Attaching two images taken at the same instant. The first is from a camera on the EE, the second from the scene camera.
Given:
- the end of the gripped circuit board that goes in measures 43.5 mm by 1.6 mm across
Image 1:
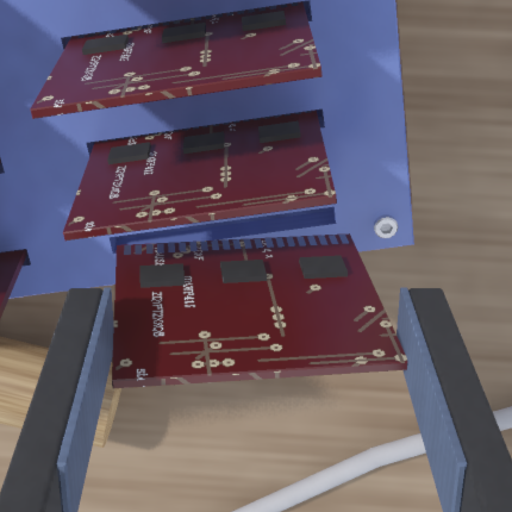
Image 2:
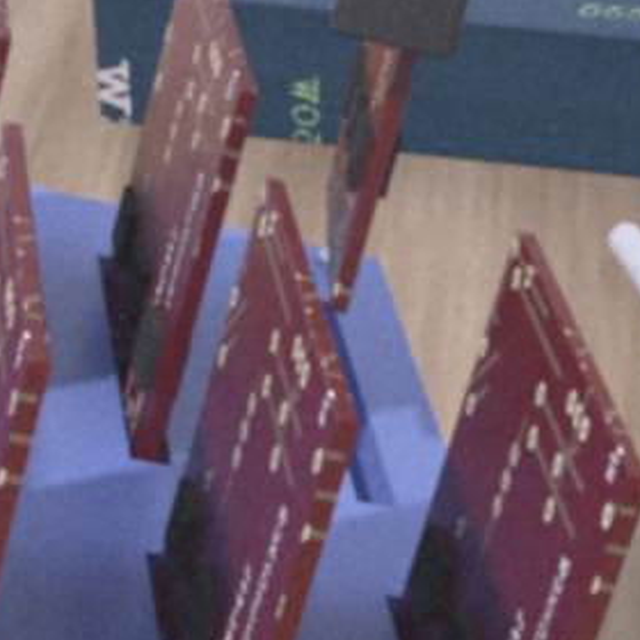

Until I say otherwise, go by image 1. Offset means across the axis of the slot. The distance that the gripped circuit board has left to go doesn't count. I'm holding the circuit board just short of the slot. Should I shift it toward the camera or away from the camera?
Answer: I should shift it away from the camera.
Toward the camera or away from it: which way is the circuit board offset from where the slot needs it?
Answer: Toward
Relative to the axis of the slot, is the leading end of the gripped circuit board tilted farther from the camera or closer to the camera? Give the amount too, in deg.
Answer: 0°
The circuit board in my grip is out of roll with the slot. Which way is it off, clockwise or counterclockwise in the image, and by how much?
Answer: Clockwise, by 9°.
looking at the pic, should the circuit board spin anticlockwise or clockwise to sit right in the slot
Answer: anticlockwise
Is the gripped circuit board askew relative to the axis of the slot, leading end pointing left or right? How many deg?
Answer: left, 6°
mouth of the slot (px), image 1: (222, 230)
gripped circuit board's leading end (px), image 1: (234, 242)
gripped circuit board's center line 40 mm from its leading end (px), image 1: (261, 371)
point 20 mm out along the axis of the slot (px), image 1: (221, 282)
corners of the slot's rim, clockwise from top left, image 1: (108, 237), (334, 206), (336, 223), (112, 253)
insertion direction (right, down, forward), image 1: [-0.01, -0.43, 0.90]
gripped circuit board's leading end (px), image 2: (334, 247)
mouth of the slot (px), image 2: (344, 395)
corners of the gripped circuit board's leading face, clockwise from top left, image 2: (325, 189), (340, 192), (346, 314), (328, 310)
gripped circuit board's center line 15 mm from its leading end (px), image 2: (376, 97)
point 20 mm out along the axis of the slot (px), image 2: (400, 206)
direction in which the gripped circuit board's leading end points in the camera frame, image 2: [-0.26, 0.90, 0.35]
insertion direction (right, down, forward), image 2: [-0.27, 0.86, 0.44]
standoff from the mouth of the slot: 13.4 mm
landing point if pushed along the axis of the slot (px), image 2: (298, 373)
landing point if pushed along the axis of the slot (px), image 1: (234, 210)
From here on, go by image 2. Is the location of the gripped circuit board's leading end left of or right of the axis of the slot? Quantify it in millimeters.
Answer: left, 4.8 mm
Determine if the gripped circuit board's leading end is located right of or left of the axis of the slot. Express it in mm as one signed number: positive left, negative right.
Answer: 4.8
